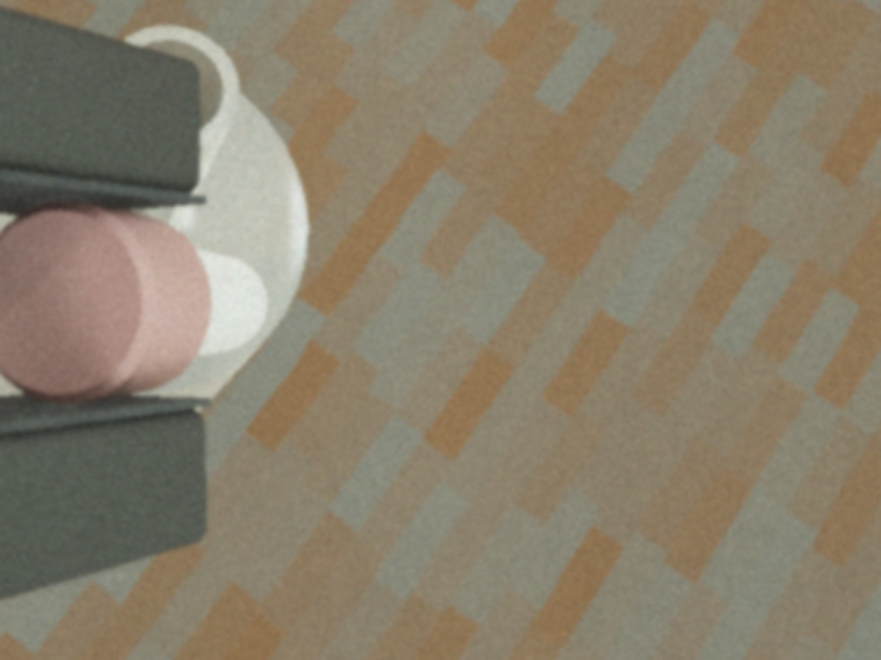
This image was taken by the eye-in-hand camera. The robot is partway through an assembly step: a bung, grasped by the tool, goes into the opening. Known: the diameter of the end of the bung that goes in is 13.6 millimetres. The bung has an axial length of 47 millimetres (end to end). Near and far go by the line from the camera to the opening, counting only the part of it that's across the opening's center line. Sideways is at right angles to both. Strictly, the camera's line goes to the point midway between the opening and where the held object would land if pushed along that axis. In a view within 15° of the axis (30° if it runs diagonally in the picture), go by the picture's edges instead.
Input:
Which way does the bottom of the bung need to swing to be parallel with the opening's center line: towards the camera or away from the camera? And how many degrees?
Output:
towards, 28 degrees
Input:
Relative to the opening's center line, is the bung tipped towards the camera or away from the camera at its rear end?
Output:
towards
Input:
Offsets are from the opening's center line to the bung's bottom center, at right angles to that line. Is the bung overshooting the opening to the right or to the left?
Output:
right
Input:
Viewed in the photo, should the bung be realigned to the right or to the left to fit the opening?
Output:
Left
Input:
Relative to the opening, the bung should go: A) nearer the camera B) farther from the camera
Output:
B
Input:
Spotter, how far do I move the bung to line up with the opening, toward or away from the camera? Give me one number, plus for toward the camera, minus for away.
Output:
-25.9 mm
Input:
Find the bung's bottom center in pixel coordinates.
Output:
(221, 303)
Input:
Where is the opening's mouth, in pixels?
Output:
(170, 88)
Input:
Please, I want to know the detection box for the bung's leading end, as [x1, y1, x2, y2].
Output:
[177, 257, 266, 349]
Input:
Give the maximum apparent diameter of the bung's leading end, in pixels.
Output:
93 px
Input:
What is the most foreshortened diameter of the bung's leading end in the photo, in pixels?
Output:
88 px
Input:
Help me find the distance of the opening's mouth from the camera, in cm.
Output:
17.2 cm
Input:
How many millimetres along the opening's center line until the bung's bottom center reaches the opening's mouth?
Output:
3.4 mm
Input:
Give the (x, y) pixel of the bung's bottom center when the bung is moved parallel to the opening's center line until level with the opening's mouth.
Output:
(215, 310)
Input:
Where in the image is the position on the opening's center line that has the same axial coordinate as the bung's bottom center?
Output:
(174, 76)
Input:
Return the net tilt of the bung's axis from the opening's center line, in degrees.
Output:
34 degrees
